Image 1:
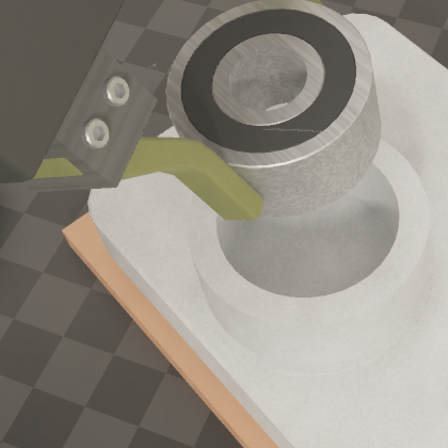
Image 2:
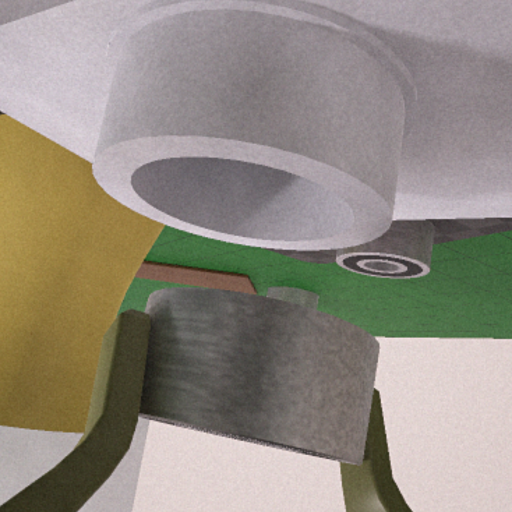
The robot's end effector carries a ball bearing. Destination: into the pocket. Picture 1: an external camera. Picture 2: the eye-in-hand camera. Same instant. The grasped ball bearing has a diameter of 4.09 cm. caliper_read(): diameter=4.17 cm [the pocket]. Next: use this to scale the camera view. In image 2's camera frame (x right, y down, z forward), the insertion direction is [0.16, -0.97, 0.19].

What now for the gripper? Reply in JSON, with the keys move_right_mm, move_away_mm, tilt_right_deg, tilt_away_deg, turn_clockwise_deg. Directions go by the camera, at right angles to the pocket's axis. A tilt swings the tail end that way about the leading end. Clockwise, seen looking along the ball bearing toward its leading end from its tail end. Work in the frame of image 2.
{"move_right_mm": -7.3, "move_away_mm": 2.3, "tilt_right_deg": 3, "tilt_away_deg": 5, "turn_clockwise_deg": 0}
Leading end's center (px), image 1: (285, 132)
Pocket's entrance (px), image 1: (307, 216)
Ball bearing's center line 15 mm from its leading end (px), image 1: (272, 90)
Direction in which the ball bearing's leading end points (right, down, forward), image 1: [0.13, 0.48, 0.87]
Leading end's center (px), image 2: (262, 327)
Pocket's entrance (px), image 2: (242, 206)
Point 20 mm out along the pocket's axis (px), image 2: (223, 310)
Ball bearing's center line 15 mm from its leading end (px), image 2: (244, 412)
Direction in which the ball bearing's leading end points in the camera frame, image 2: [0.21, -0.94, 0.28]
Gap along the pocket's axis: 22 mm
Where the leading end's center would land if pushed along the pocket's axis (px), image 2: (281, 209)
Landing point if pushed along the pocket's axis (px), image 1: (293, 191)

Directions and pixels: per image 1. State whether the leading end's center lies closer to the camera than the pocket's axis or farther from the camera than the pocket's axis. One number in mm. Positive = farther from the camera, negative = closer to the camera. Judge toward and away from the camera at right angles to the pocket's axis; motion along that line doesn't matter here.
7

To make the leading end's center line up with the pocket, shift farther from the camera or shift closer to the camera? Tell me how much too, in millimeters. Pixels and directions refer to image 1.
Closer, 7 mm
